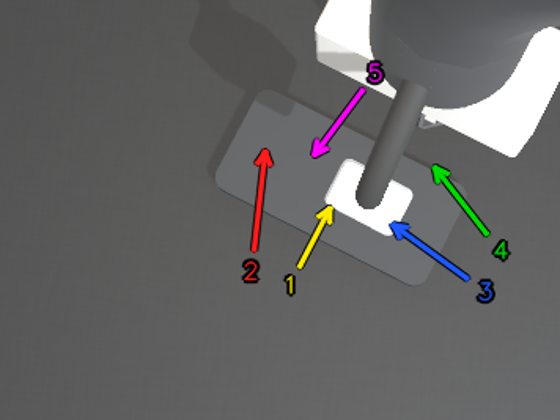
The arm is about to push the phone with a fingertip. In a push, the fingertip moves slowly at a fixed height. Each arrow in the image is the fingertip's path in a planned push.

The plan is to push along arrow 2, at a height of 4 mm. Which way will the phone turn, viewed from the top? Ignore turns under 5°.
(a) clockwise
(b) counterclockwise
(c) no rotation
a
